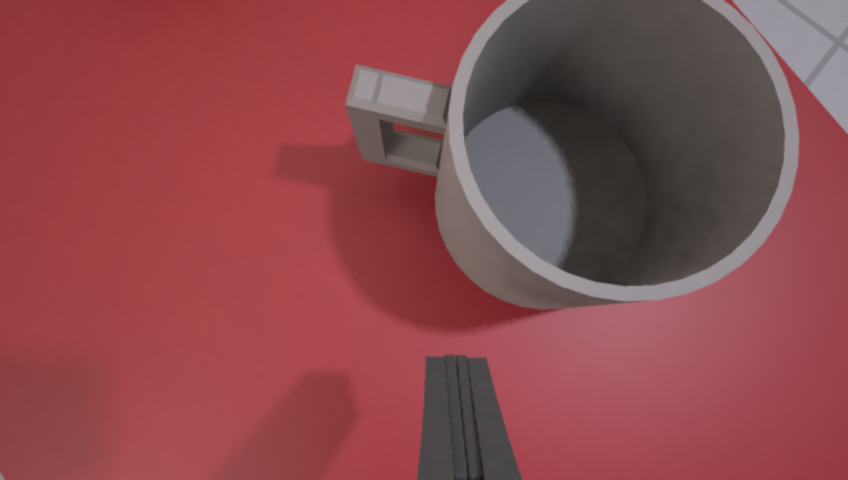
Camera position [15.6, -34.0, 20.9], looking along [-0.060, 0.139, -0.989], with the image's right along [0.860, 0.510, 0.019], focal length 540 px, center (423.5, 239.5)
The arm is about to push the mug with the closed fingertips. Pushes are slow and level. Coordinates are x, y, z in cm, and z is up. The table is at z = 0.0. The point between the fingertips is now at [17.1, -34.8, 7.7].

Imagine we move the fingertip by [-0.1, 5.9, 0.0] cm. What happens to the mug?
It slides along with almost no turn.

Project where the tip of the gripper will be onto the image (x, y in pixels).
[566, 176]

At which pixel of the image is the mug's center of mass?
[551, 173]
